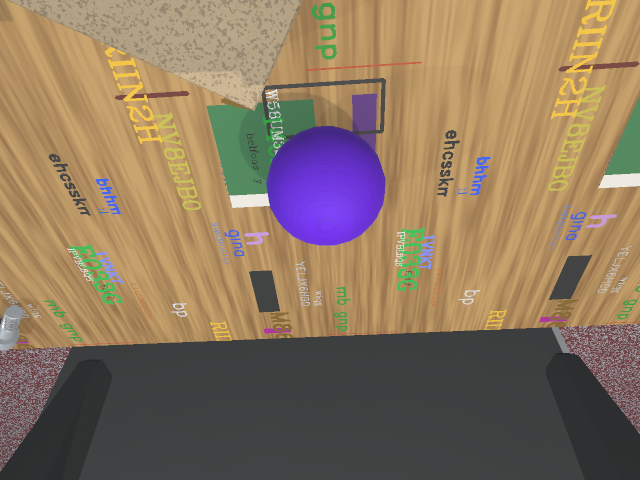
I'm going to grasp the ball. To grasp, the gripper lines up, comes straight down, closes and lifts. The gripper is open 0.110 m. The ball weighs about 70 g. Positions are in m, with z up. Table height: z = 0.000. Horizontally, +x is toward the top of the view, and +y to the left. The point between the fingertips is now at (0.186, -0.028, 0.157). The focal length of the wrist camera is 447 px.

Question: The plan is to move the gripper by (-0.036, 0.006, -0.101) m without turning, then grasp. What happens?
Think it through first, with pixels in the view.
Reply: Open fingertips: (193, 216) and (429, 211)
Their height above the table: 0.057 m
Way in: clear.
The fingers overlap it by 0.004 m from their tips.
They meet a corner or a slope.
That's too steep for friction to hold.
Answer: It slips out of the fingers as they lift.

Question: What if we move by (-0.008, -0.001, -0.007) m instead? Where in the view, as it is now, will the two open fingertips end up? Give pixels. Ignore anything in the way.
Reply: (127, 360) and (531, 355)

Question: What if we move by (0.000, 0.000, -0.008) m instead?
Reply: (117, 340) and (538, 334)
